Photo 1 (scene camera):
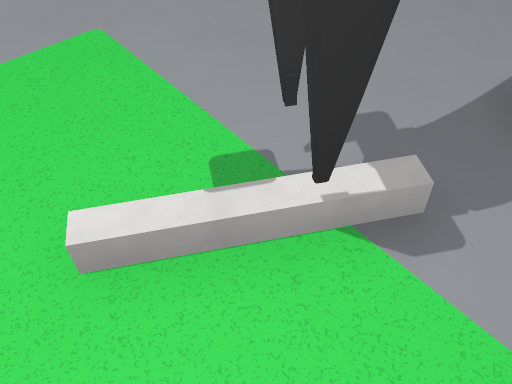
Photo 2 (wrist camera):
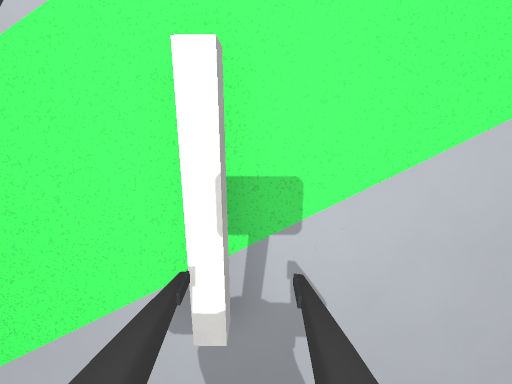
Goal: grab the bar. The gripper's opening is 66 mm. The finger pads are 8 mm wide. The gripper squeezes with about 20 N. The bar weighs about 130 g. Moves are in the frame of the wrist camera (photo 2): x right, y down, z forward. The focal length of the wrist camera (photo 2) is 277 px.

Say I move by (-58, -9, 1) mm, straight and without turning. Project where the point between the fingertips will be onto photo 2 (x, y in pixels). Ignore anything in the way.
(152, 263)

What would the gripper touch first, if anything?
Nothing
